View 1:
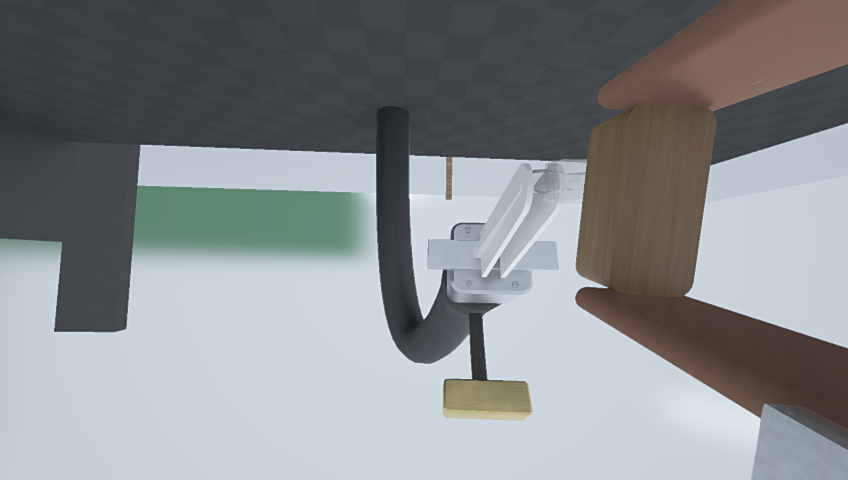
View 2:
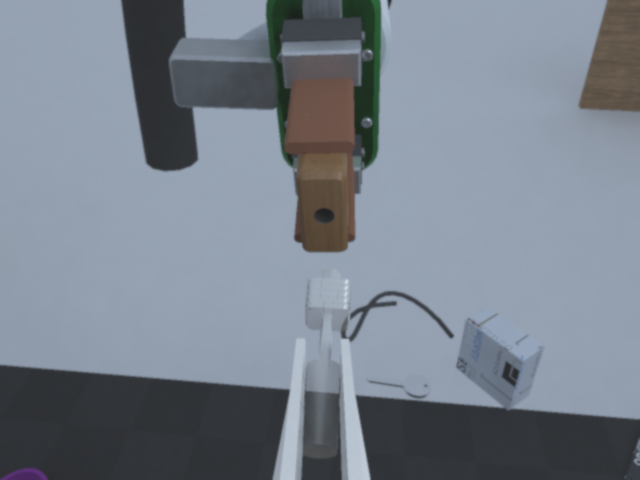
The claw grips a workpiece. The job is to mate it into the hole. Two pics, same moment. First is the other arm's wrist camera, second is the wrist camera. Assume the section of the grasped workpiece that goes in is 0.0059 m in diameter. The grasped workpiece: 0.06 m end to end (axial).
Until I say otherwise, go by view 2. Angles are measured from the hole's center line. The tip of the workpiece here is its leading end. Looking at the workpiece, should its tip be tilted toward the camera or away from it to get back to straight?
away
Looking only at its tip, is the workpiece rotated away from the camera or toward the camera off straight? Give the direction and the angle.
Toward the camera, 5°
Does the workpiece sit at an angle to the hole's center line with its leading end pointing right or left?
Right
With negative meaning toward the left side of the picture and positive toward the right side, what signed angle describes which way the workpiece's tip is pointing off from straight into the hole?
+2°
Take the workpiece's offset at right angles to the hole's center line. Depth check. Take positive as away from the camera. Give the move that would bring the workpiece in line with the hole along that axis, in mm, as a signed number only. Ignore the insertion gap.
-8.3
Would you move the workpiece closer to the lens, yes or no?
Yes
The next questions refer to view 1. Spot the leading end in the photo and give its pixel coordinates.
(588, 181)
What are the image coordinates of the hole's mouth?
(614, 208)
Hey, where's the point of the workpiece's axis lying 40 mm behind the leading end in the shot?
(538, 181)
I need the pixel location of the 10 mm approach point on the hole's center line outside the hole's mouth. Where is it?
(593, 208)
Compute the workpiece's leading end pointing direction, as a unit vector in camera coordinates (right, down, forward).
[0.03, 0.18, -0.98]
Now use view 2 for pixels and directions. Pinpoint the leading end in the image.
(330, 273)
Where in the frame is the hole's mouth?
(324, 216)
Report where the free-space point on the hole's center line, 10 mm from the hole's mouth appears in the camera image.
(323, 235)
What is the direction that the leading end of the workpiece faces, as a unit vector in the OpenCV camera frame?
[0.07, -0.76, 0.65]
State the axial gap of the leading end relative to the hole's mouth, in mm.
19.3 mm
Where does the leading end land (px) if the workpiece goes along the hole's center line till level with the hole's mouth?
(331, 233)
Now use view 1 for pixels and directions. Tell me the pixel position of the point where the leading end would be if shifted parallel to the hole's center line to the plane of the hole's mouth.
(627, 174)
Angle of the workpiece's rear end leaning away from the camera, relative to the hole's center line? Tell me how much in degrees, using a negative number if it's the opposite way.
-1
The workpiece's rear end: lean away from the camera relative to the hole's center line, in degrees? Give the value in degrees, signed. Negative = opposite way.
-1
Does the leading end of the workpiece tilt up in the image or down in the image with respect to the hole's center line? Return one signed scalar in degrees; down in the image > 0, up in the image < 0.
6
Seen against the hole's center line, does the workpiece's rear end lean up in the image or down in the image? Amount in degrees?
Up, 6°
